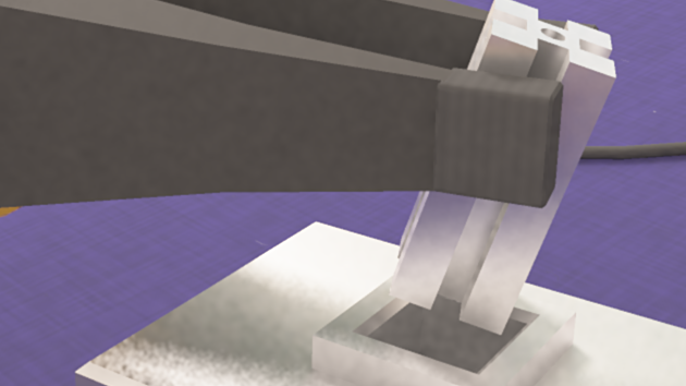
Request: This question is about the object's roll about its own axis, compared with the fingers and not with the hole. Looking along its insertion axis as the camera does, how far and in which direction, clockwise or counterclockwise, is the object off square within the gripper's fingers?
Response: It's 11.8° counterclockwise off square in the fingers.
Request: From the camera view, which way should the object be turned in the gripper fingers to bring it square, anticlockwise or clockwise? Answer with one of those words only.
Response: clockwise
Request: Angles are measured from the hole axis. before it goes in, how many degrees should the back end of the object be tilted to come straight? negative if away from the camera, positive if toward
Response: -4.2°
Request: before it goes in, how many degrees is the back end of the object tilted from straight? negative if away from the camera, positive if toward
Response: +4.2°
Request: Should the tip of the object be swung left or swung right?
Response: It should be swung right.
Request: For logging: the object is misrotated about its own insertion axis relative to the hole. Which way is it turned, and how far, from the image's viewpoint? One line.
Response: counterclockwise 24.2 degrees
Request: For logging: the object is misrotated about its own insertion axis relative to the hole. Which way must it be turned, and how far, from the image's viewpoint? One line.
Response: clockwise 24.2 degrees
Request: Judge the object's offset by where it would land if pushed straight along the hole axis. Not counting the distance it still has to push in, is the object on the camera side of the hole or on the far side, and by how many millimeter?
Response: On the far side, 5.8 mm.
